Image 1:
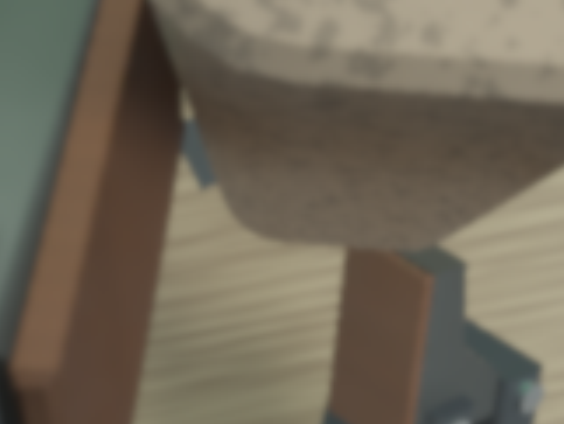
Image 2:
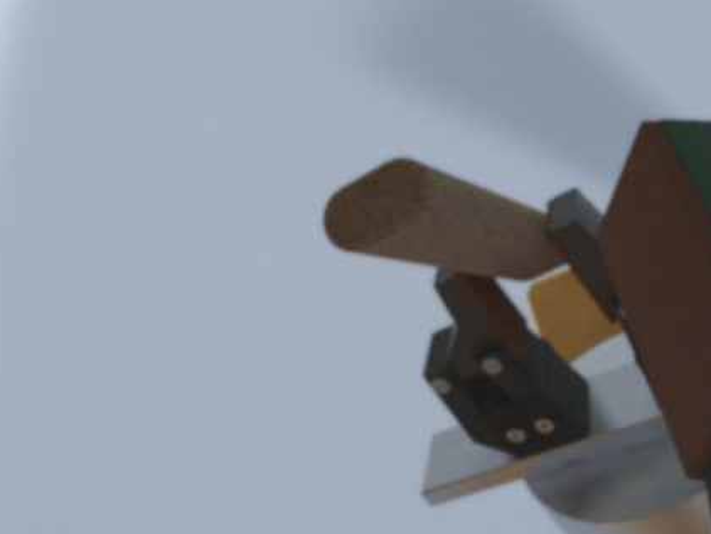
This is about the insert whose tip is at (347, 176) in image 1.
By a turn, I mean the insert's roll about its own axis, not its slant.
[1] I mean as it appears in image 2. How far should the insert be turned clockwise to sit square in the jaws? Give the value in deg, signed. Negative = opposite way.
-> +1

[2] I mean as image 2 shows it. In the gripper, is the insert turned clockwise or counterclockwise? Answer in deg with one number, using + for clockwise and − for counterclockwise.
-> -1

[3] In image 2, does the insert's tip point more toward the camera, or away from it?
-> Toward

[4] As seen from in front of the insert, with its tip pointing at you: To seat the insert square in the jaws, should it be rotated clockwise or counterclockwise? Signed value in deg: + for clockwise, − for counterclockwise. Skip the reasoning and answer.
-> +1
